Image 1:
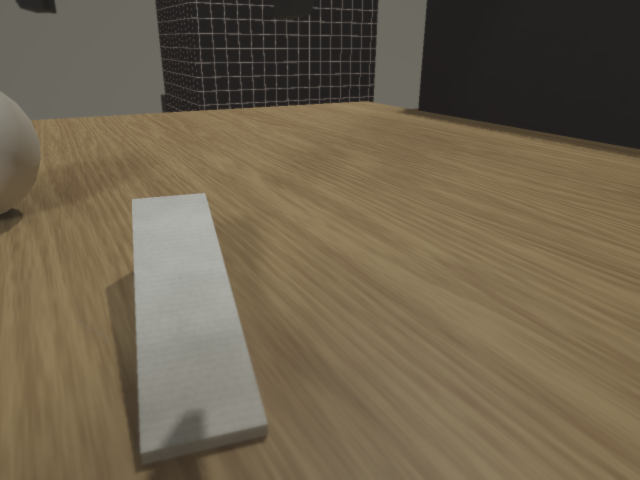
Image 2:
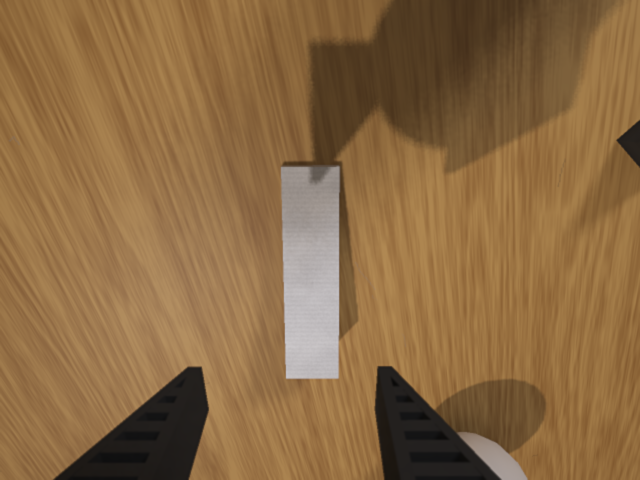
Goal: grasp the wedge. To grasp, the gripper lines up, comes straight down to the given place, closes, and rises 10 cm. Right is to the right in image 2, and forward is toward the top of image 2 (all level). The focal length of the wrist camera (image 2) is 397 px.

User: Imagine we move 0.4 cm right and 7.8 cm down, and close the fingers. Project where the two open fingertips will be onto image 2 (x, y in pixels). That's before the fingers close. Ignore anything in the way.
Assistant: [257, 266] and [364, 266]

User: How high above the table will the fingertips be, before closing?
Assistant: 0.7 cm

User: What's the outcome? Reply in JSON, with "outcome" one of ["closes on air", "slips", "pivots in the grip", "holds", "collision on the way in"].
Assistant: {"outcome": "holds"}
